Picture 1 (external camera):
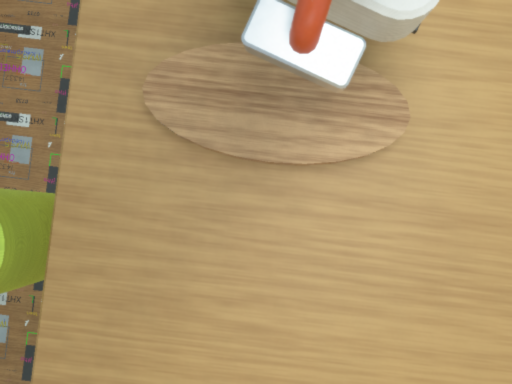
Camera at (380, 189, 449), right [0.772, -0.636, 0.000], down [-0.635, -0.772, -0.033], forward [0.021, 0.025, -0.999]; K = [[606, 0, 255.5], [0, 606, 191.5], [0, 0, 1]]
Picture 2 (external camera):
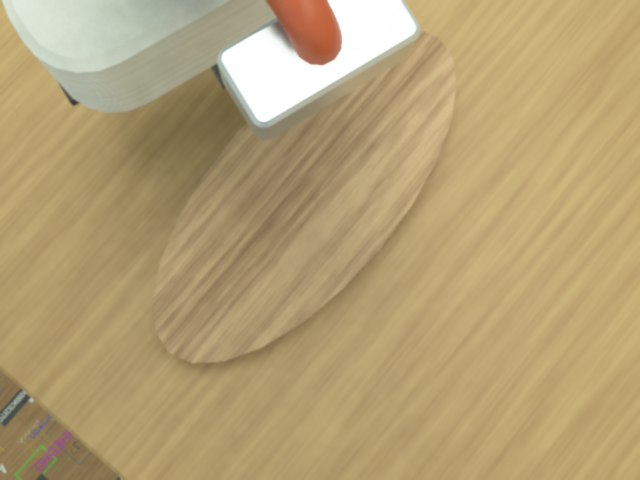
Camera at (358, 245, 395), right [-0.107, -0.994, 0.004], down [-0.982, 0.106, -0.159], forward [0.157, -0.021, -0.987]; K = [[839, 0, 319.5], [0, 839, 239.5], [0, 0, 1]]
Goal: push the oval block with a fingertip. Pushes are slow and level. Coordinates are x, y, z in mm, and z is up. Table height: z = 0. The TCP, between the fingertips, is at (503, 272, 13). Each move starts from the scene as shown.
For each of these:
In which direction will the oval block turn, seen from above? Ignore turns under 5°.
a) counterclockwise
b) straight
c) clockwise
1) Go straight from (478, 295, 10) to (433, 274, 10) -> a
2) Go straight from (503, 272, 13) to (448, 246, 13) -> b
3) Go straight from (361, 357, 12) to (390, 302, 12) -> b
